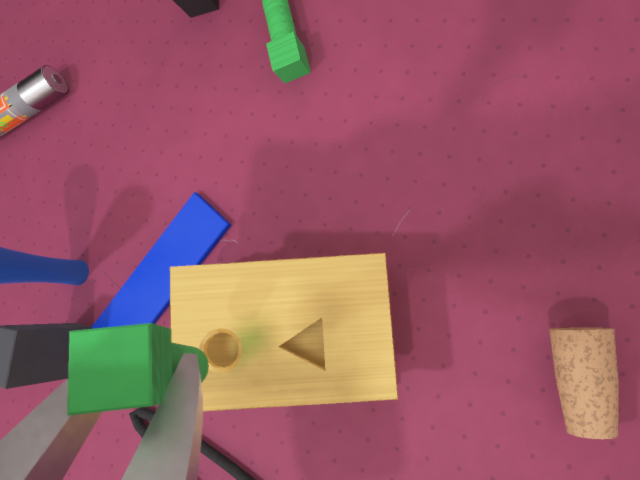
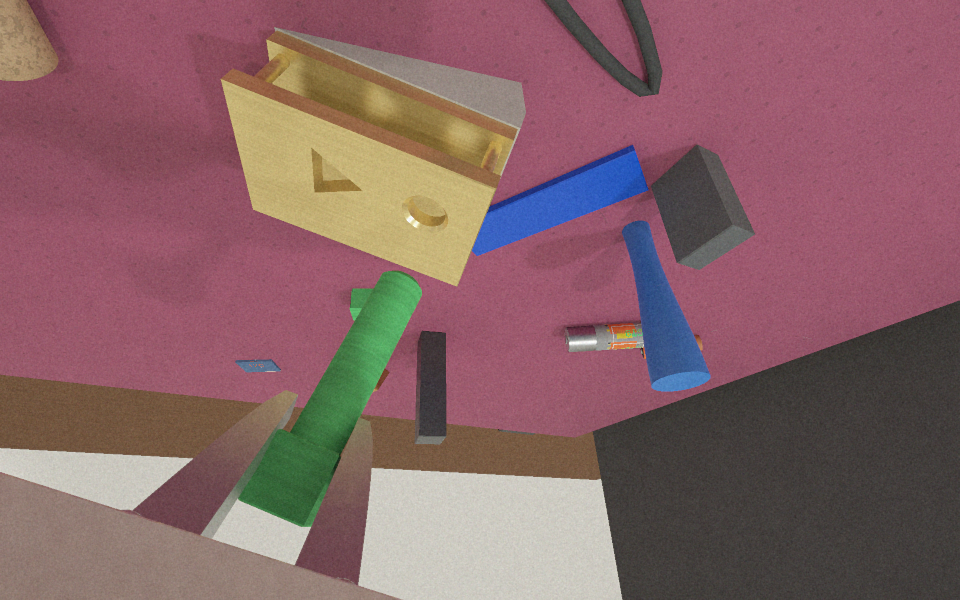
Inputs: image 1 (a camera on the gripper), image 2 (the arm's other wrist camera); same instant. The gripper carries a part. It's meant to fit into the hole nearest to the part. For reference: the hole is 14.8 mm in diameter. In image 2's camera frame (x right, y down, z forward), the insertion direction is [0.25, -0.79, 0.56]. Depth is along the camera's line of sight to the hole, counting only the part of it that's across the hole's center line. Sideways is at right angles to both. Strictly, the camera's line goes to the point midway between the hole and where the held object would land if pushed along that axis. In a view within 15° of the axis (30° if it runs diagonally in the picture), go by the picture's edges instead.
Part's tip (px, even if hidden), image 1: (189, 367)
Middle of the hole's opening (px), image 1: (220, 350)
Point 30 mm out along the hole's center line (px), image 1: (201, 356)
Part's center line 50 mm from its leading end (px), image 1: (144, 367)
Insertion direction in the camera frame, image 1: [0.02, 0.16, 0.99]
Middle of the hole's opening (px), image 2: (425, 214)
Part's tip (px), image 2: (404, 280)
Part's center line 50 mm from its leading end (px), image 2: (324, 426)
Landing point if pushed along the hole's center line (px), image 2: (435, 212)
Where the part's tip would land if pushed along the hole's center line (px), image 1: (212, 359)

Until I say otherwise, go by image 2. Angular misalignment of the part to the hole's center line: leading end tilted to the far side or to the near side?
Near side

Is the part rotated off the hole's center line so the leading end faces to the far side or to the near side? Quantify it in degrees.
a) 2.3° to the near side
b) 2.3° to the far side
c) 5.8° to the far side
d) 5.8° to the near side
d

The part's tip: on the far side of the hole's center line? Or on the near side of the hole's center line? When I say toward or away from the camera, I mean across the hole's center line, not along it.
Near side

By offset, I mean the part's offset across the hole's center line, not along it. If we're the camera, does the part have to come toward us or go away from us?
away from us

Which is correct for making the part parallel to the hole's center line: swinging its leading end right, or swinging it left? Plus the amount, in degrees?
Left, 3.4°

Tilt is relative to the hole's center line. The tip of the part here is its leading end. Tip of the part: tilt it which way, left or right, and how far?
3.4° to the left

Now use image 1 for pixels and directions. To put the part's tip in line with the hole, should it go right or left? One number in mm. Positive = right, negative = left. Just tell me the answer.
+3.3

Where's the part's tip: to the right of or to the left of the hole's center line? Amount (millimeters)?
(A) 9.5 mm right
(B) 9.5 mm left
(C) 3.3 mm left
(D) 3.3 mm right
C
